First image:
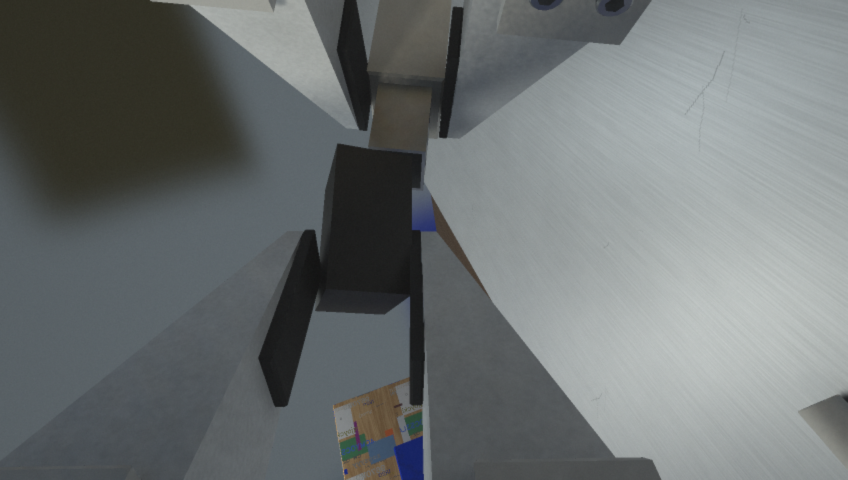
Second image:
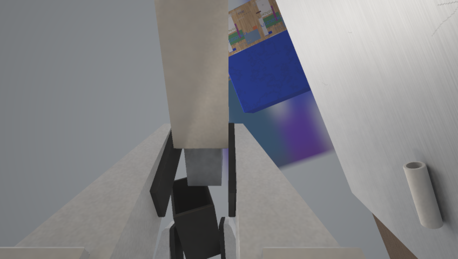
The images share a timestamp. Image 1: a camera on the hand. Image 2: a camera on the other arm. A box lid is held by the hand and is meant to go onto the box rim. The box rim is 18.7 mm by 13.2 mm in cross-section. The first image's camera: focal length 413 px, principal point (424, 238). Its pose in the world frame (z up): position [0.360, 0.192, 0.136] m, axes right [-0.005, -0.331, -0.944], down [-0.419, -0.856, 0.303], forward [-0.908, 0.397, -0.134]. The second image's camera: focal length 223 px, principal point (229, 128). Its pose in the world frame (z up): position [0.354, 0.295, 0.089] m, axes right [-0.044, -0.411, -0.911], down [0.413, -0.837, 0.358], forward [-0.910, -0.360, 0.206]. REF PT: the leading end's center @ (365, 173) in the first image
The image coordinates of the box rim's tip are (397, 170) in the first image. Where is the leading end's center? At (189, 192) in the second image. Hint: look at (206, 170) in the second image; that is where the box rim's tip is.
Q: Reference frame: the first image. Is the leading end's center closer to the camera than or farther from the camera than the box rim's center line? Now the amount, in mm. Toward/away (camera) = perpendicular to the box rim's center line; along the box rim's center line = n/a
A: closer, 5.8 mm

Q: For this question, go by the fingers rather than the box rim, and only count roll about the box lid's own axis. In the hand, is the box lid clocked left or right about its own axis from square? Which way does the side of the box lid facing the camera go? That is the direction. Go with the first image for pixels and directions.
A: right

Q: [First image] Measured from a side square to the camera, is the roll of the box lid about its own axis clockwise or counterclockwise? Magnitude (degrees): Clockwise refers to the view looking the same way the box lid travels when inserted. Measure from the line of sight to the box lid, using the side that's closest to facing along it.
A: clockwise, 10°

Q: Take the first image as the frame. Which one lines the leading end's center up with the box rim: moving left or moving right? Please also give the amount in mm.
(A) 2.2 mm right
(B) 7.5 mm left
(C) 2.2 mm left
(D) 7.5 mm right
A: D

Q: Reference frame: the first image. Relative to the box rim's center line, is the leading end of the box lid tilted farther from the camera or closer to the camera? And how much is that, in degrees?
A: 0°

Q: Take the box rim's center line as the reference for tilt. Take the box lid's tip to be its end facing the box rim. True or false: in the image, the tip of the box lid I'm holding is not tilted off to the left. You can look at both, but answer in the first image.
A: False

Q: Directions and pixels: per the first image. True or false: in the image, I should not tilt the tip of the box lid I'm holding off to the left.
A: True

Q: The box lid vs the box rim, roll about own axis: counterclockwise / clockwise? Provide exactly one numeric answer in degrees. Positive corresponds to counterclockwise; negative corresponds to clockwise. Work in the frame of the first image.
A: -17

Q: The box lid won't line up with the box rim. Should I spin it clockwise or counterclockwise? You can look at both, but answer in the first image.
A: Spin it 17° counterclockwise.

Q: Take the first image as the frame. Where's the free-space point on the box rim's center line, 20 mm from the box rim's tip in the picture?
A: (388, 245)

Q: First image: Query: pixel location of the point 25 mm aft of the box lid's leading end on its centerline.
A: (360, 279)

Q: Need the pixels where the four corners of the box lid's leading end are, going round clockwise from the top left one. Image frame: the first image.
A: (337, 142), (412, 155), (387, 198), (325, 189)

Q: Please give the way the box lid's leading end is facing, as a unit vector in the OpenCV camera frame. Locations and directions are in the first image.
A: [-0.01, -0.93, 0.36]

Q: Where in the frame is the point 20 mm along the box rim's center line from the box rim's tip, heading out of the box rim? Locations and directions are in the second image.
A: (208, 205)

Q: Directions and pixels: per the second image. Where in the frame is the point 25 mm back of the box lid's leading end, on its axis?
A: (199, 231)

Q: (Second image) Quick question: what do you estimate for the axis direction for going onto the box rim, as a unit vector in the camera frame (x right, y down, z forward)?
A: [0.00, -0.89, -0.46]

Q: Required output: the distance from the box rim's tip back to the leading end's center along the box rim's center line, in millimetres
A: 5.7 mm

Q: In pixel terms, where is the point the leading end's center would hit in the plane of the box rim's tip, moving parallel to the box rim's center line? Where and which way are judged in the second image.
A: (188, 181)

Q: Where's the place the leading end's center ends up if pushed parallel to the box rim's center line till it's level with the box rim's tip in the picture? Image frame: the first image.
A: (368, 152)

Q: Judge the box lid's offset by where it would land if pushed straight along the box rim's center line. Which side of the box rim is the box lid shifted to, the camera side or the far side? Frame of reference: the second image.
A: The camera side, 5.5 mm.
